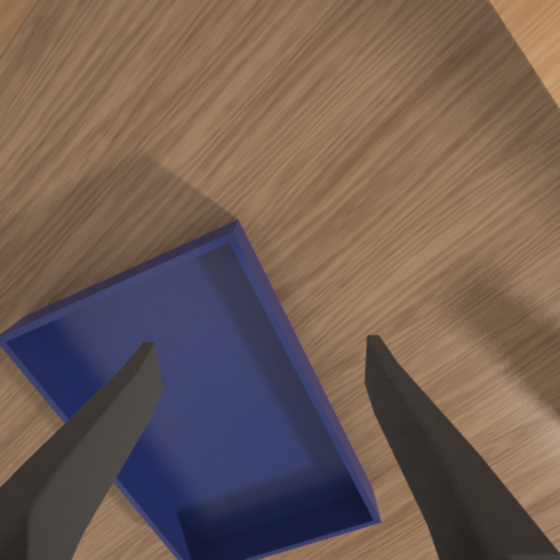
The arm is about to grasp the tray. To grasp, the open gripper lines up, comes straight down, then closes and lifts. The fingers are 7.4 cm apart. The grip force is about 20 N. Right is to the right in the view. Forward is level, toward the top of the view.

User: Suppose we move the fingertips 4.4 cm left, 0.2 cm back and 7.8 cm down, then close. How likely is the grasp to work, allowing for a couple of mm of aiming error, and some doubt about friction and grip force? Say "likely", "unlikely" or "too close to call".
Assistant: unlikely

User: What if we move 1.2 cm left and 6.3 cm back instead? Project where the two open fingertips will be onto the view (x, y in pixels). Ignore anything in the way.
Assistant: (148, 493) and (325, 488)

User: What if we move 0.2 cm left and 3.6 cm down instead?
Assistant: (177, 319) and (343, 314)

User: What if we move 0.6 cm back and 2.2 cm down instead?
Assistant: (175, 347) and (354, 342)

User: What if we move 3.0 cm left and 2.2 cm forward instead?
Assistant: (62, 310) and (280, 303)

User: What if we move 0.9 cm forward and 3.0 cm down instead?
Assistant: (177, 308) and (353, 302)

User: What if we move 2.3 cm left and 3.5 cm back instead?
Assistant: (109, 441) and (298, 436)

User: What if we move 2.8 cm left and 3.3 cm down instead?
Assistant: (116, 323) and (285, 317)

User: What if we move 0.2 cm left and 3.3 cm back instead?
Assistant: (163, 439) and (353, 434)
